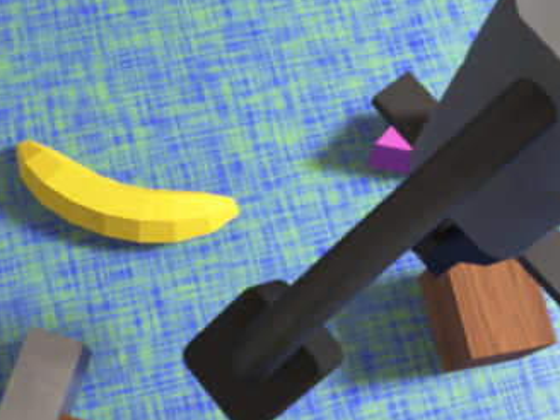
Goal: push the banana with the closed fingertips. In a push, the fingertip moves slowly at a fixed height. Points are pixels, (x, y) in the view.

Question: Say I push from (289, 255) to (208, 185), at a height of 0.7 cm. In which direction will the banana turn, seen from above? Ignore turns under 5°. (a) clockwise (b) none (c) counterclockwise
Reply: c
